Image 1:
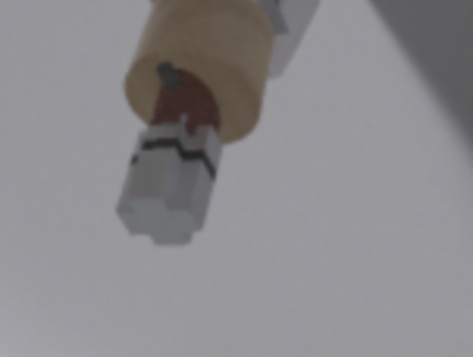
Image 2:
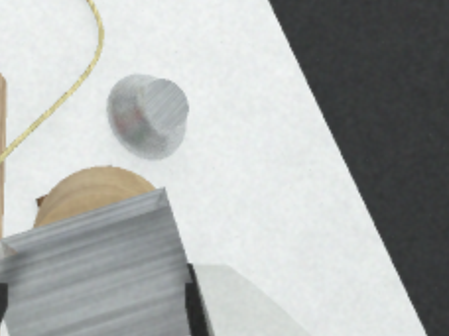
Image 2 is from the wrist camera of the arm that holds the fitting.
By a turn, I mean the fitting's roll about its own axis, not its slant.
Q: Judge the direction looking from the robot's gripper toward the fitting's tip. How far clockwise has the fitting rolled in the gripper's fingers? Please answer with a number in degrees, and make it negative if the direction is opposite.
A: -18

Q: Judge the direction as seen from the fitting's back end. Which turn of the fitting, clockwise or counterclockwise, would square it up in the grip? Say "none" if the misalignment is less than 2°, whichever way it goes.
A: clockwise

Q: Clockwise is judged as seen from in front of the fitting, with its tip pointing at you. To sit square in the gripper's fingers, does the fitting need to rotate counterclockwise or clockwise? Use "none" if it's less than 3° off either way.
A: counterclockwise

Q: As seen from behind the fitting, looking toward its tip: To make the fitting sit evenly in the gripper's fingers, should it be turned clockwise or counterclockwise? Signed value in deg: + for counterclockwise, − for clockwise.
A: -18
